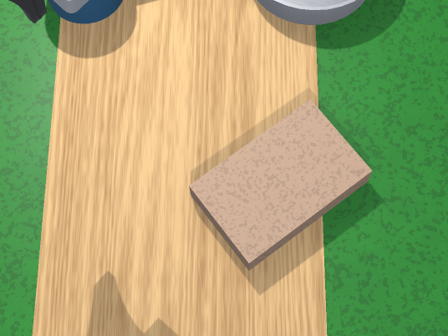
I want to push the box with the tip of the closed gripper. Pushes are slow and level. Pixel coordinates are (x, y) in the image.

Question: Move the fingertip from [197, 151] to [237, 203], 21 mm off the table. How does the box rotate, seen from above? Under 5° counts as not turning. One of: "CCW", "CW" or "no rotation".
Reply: CCW
